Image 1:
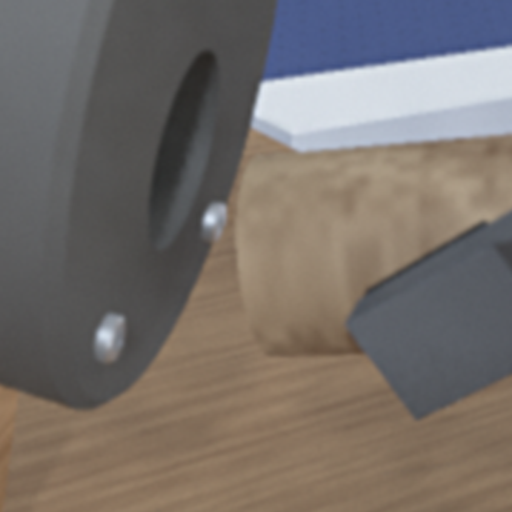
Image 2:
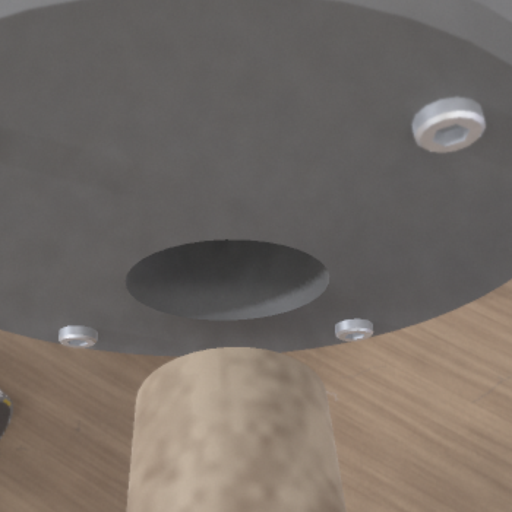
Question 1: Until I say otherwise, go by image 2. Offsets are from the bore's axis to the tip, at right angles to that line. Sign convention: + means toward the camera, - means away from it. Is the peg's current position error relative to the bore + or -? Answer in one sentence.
The error is -.

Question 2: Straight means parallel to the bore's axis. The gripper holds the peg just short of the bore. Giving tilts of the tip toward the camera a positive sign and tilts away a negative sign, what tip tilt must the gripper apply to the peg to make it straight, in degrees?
+19.4°
